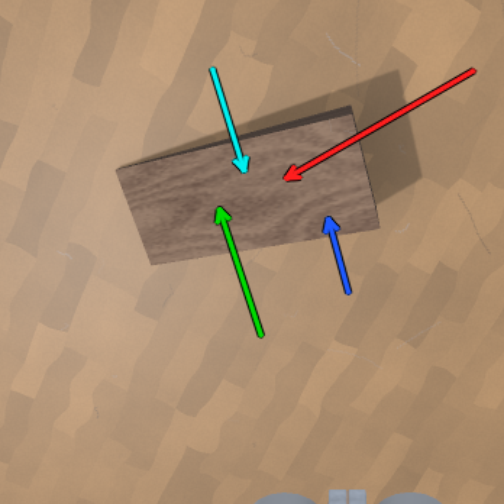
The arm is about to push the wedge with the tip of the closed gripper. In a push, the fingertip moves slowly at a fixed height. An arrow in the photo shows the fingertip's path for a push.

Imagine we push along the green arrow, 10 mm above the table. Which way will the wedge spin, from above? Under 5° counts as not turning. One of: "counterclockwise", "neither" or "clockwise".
clockwise

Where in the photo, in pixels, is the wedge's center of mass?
(277, 184)
